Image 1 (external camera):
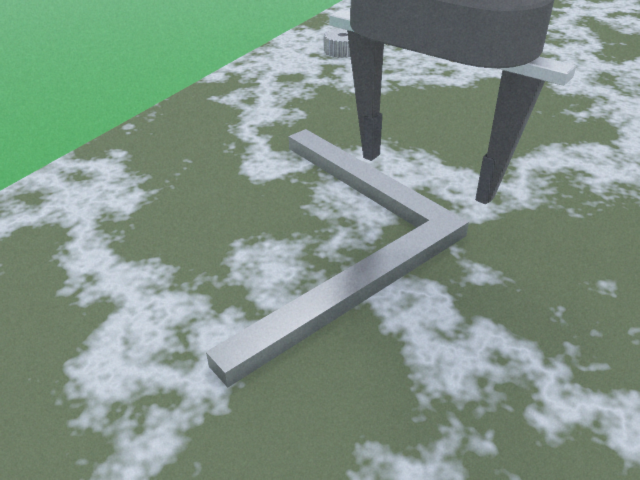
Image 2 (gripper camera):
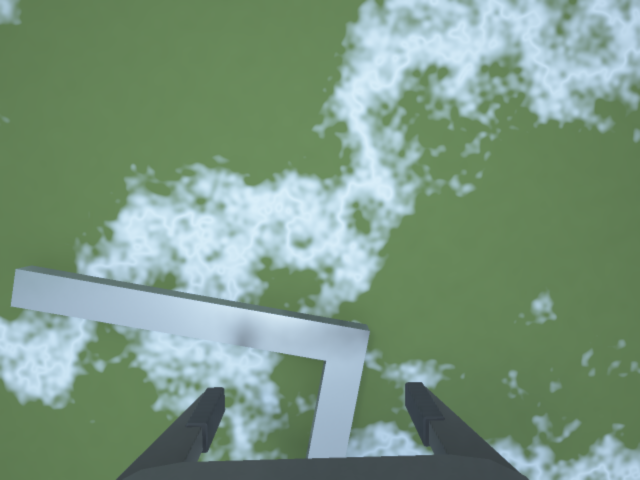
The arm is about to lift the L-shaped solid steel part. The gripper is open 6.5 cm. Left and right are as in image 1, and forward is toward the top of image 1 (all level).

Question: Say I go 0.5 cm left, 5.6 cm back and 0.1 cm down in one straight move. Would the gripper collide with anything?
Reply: No.
